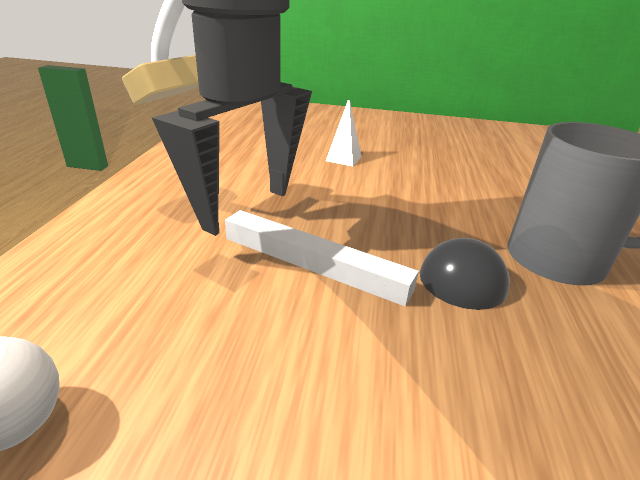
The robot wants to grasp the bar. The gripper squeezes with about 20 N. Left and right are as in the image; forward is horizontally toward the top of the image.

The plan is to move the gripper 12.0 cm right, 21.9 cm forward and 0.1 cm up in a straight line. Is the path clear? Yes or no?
No
